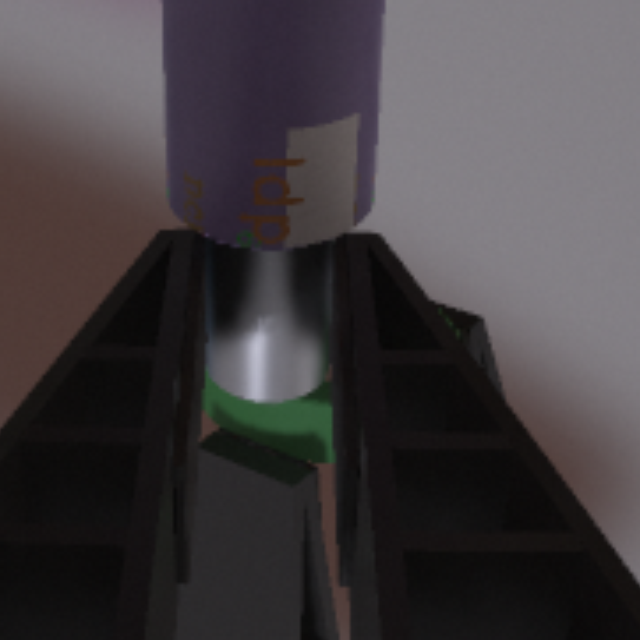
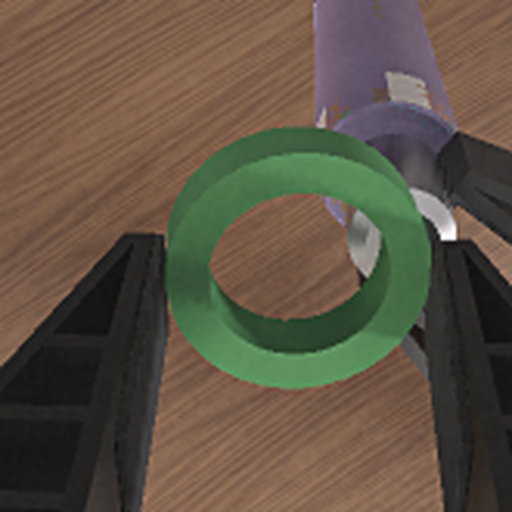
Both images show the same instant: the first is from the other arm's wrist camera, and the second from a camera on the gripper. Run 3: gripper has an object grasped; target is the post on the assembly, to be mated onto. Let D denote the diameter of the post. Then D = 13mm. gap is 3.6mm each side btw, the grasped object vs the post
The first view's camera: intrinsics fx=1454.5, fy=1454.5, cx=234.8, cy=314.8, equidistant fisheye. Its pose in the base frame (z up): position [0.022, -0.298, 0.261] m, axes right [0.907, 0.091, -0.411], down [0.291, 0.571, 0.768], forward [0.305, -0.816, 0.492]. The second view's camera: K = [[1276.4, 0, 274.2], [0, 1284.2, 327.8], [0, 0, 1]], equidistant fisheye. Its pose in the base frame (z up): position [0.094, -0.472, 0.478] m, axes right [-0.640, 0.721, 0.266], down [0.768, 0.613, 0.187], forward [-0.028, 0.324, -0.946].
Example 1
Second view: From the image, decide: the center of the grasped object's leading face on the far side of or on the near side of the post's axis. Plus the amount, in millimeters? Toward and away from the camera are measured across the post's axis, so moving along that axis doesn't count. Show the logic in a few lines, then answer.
The second view: leading end at (293, 244), post at (403, 246)
The first view: leading end at (330, 333), post at (267, 378)
Let g be the gap along the axis, d the offset away from the second view's camera, and s the offset to the right in the second view
s ≈ -12.7 mm
In the second view it looks -2.1 mm out along the axis: 0.43 g + 0.9 d + 0.09 s = -2.1
In the first view it looks -5.2 mm out along the axis: 0.79 g + 0.41 d + 0.45 s = -5.2
Solving: g = 1.6 mm, d = -1.8 mm
Final answer: near side, 1.8 mm
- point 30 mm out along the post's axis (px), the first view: (264, 578)
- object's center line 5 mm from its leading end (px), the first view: (328, 371)
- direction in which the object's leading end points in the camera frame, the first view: [0.03, -0.88, -0.48]
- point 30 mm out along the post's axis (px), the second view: (423, 381)
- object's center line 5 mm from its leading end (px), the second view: (297, 265)
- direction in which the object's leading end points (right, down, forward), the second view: [-0.08, -0.53, 0.85]
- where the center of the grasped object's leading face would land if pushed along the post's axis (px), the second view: (293, 237)
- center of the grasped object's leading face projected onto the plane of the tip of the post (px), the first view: (331, 320)
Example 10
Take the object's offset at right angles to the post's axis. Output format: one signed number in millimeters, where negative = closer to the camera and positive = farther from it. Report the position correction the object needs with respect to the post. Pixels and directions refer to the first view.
-11.0
